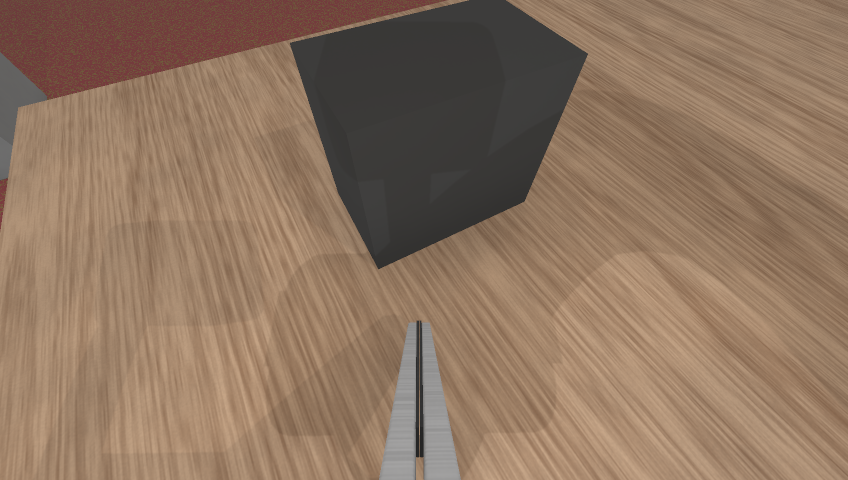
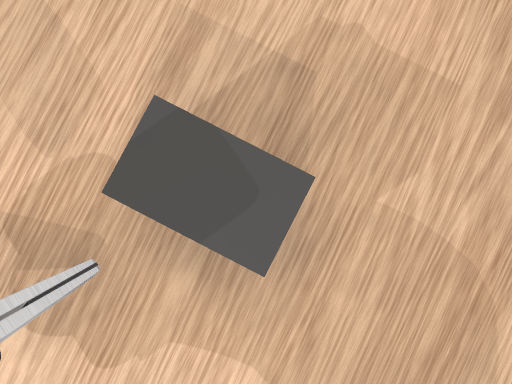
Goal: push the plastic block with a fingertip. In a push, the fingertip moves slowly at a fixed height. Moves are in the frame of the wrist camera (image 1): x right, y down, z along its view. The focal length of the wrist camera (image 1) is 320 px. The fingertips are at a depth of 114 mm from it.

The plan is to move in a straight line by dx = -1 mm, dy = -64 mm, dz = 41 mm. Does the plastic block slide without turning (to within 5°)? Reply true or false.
false
